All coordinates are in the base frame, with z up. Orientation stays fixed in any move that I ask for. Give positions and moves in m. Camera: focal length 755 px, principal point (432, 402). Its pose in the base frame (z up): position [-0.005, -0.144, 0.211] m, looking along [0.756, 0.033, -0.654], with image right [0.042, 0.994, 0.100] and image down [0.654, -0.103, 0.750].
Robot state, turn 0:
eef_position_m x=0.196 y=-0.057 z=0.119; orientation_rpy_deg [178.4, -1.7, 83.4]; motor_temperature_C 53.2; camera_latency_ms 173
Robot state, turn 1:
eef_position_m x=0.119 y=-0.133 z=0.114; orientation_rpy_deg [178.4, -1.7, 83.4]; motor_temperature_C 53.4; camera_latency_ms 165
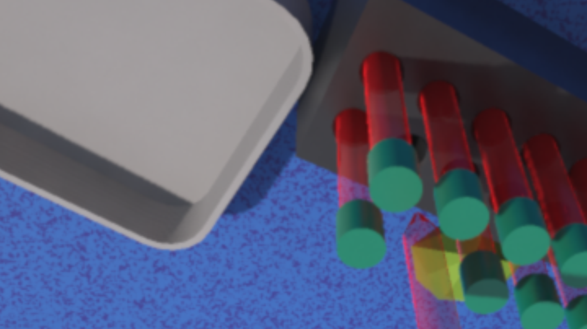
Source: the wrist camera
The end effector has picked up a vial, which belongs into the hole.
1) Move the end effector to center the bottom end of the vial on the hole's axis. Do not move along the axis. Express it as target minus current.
x=0.000 y=0.000 z=0.000
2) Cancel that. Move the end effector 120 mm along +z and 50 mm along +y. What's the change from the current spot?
x=0.000 y=0.050 z=0.120
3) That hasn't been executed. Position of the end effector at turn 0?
x=0.196 y=-0.057 z=0.119
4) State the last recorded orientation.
[178.4, -1.7, 83.4]
